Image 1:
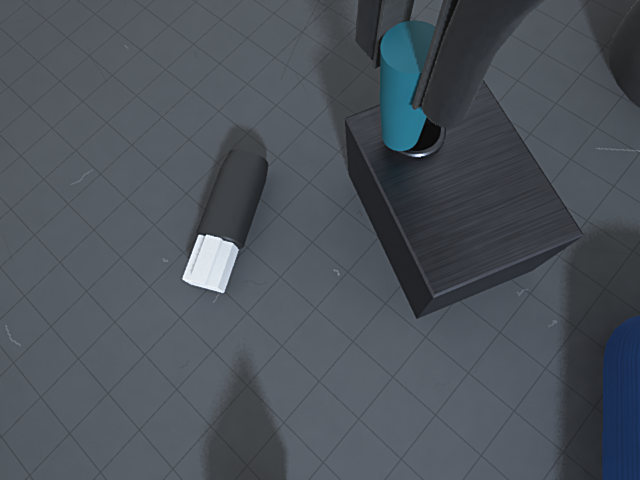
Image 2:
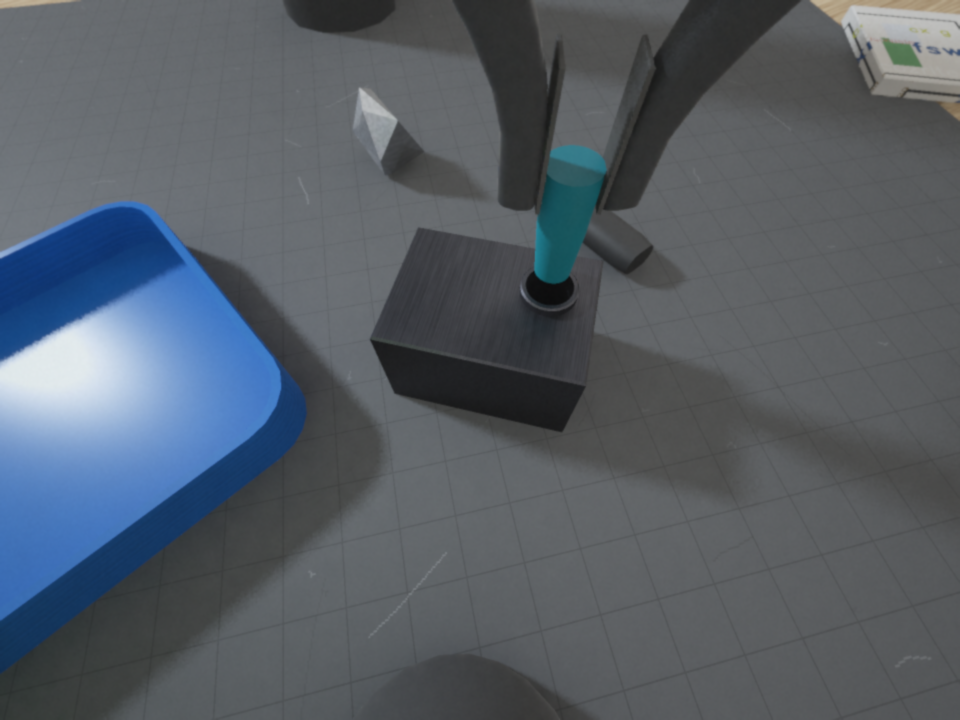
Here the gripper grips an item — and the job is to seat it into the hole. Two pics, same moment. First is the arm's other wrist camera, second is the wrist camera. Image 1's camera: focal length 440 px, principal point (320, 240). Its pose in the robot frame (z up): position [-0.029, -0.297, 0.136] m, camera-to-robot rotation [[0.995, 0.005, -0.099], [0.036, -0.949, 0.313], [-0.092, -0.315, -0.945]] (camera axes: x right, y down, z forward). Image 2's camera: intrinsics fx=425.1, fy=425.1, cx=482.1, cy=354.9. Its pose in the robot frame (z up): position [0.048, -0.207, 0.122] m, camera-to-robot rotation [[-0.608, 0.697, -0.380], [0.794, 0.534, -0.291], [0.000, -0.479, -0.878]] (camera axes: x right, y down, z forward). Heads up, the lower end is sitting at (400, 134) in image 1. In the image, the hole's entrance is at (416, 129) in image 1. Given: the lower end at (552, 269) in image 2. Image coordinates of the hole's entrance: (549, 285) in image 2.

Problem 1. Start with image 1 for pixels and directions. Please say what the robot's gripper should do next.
Move the item 4 mm right and 3 mm away from the camera. Then push it straight in.
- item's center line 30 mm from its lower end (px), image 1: (413, 48)
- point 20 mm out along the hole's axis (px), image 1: (426, 77)
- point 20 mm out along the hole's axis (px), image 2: (563, 226)
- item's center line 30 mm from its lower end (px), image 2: (574, 167)
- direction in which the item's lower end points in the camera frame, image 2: [0.00, 0.48, 0.88]
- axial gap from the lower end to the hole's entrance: 1 mm
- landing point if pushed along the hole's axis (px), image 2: (551, 271)
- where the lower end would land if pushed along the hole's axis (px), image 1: (399, 137)
